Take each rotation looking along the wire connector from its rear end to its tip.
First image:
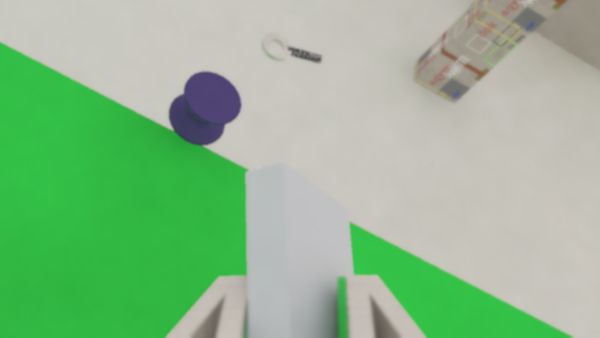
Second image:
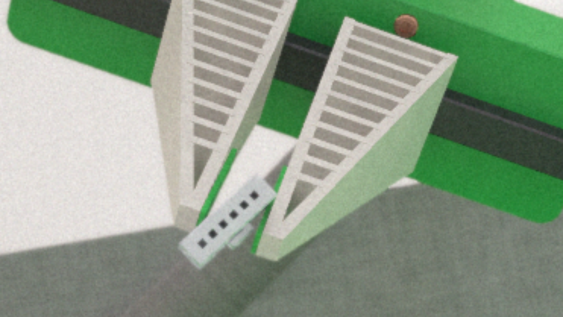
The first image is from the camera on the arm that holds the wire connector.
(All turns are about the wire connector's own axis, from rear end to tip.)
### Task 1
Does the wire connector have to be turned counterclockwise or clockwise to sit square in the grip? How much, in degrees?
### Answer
clockwise, 28 deg
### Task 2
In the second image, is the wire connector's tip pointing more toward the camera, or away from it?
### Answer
toward
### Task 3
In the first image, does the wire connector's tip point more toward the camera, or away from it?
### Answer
away
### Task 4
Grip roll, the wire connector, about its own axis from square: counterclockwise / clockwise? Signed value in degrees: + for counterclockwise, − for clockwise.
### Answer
28
